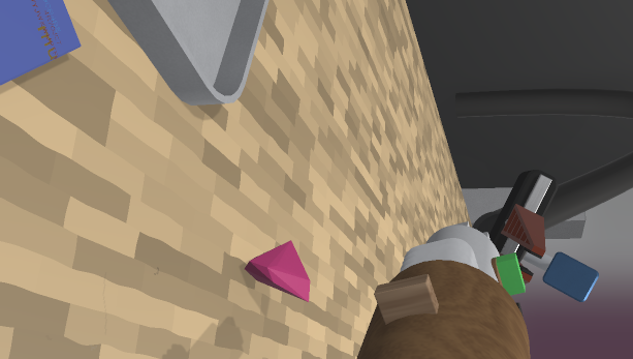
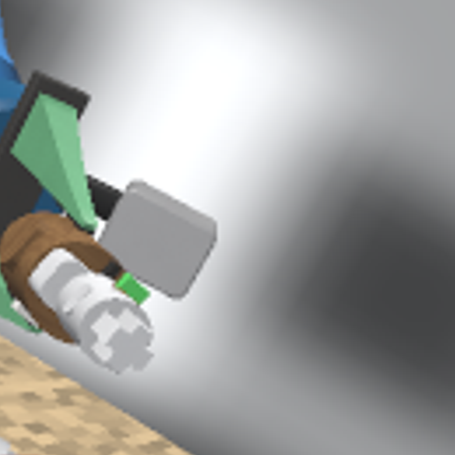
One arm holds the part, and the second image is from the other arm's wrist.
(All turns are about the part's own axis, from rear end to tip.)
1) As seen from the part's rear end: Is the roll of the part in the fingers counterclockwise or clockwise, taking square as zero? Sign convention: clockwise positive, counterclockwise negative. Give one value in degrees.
-17.1

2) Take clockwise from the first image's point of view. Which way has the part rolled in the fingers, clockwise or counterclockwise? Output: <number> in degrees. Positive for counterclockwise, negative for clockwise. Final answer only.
17.1

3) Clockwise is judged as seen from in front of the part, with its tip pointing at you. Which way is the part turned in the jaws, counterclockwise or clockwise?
clockwise

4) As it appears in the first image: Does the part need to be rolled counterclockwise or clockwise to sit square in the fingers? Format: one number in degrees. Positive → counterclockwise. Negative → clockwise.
-17.1
